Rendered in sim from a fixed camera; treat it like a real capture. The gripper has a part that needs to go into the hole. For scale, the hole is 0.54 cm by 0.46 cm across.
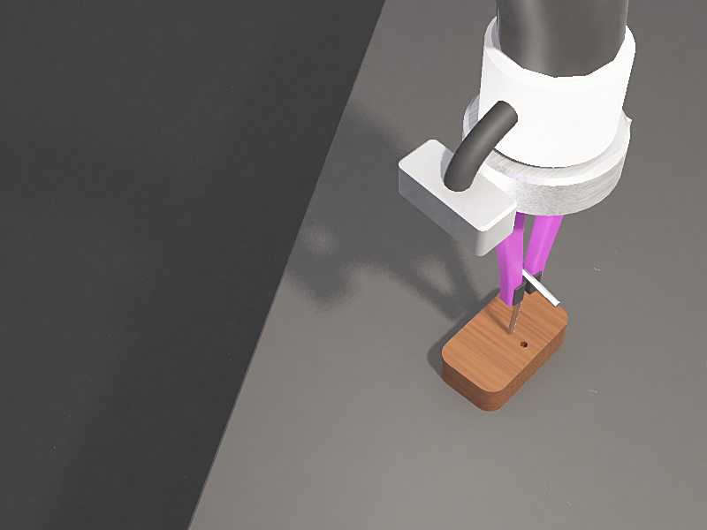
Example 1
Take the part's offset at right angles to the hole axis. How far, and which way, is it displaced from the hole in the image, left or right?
10.2 mm left
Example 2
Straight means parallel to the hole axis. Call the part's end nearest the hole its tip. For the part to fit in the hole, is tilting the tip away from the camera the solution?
No
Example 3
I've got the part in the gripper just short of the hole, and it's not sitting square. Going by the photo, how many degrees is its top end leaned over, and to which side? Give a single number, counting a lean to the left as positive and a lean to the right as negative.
-2°
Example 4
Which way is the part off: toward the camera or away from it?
Away from the camera, 6.8 mm.
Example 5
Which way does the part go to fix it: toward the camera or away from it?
Toward the camera, 6.8 mm.
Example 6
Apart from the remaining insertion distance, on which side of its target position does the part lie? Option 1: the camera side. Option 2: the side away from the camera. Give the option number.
2
